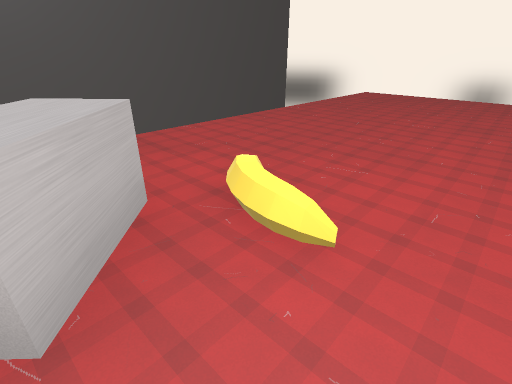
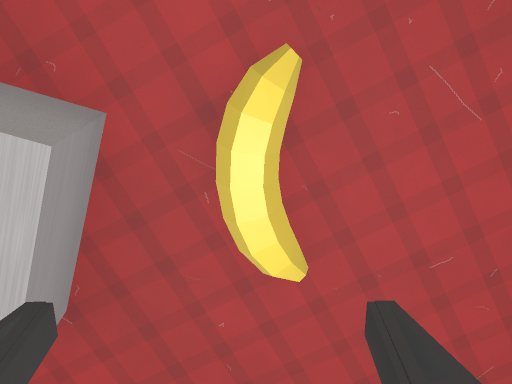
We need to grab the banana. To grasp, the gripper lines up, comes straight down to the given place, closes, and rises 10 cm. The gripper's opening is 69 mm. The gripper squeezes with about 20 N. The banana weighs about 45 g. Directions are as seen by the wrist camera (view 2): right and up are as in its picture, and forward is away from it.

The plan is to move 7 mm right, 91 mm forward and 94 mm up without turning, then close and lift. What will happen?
The fingers miss it, and close on air.

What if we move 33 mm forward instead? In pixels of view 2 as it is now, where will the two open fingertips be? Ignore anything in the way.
[101, 290] and [340, 289]

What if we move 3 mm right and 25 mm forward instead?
[105, 295] and [358, 294]

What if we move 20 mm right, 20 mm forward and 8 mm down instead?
[162, 330] and [424, 329]

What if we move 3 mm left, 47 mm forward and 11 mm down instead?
[104, 314] and [322, 313]
